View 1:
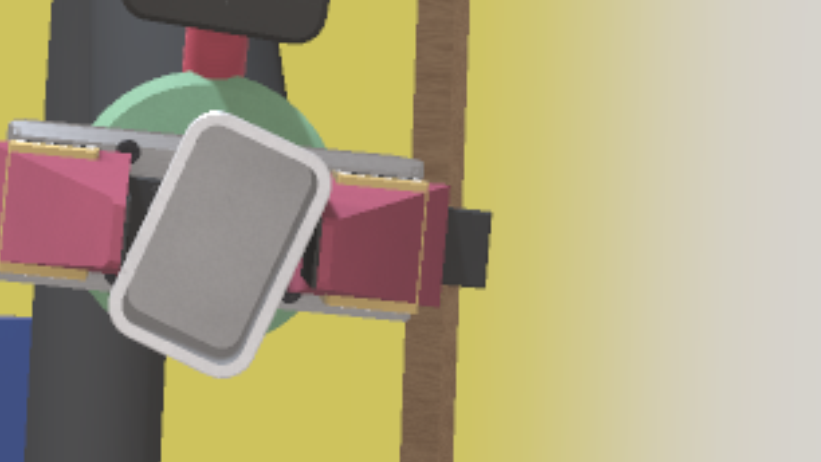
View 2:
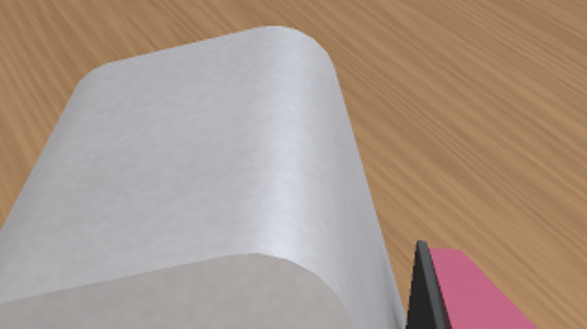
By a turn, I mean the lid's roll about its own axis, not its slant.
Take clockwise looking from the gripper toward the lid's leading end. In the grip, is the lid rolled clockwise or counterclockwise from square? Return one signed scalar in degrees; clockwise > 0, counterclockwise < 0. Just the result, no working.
-20
